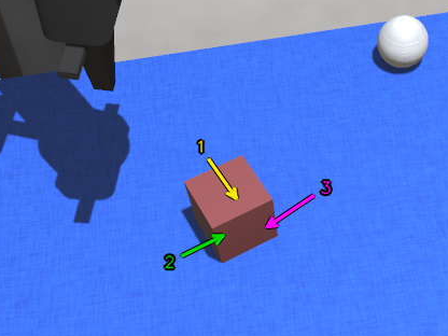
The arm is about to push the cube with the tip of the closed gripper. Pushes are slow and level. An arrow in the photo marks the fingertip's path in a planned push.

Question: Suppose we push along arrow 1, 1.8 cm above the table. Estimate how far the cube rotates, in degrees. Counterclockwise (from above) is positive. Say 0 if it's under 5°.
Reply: -30
